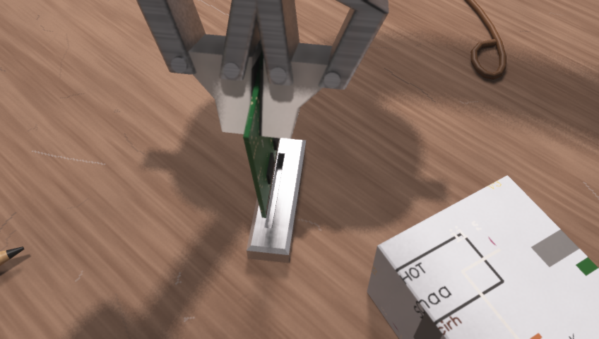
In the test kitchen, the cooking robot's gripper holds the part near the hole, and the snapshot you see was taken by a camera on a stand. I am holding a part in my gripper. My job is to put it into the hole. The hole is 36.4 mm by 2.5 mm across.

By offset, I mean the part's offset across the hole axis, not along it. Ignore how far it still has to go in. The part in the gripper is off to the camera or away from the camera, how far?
To the camera, 4 mm.
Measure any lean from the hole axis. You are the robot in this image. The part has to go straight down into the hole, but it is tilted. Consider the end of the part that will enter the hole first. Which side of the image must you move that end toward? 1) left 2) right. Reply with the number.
1
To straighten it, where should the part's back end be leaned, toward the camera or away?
It should be leaned away from the camera.
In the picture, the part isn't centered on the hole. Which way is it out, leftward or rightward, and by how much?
Leftward, 1 mm
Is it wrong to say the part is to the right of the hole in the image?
Yes
